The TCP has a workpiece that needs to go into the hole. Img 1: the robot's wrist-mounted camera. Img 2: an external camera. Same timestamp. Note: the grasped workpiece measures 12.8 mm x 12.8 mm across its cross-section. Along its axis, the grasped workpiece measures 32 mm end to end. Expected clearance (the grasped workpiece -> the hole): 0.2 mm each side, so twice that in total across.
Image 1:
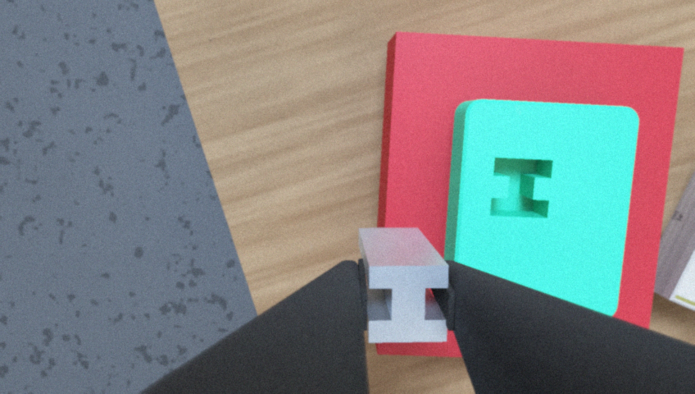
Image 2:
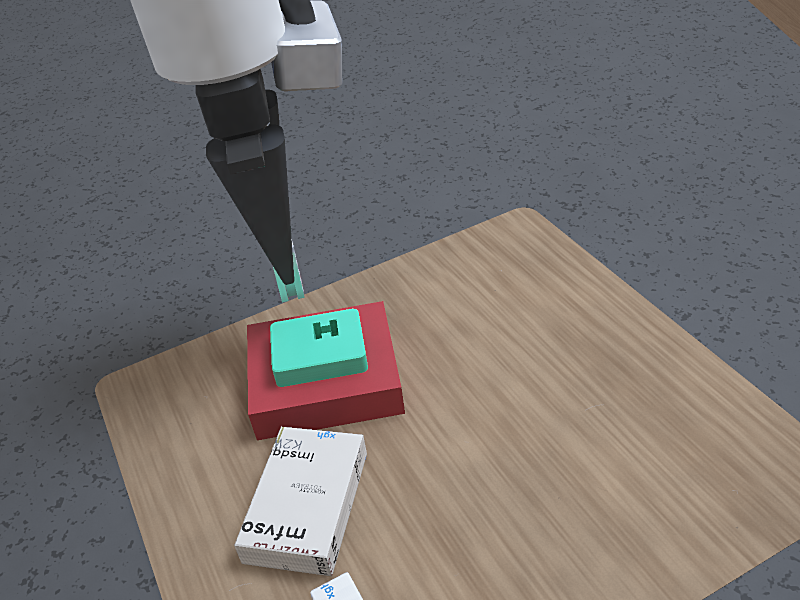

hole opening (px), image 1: [521, 188]
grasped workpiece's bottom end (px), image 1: [387, 256]
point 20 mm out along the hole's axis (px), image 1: [556, 200]
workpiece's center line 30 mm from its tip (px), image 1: [406, 300]
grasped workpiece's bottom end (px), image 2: [292, 292]
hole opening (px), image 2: [325, 329]
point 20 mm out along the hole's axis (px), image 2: [319, 301]
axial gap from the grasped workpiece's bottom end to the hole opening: 4.9 mm
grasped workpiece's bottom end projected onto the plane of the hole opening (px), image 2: [293, 299]
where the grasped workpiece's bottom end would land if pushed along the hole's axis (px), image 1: [385, 251]
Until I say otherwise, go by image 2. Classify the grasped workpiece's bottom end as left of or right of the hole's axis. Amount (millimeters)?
left, 13.3 mm
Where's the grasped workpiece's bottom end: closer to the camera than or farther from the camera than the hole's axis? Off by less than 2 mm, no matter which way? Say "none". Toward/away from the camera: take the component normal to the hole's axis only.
farther
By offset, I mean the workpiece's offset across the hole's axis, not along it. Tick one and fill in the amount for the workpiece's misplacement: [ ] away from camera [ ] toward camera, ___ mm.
Away from camera, 30.9 mm
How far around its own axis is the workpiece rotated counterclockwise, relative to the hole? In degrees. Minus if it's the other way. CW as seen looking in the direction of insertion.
3
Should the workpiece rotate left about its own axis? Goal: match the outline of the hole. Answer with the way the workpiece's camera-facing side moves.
yes
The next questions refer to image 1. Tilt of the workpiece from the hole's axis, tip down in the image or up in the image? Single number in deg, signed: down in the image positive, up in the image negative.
0
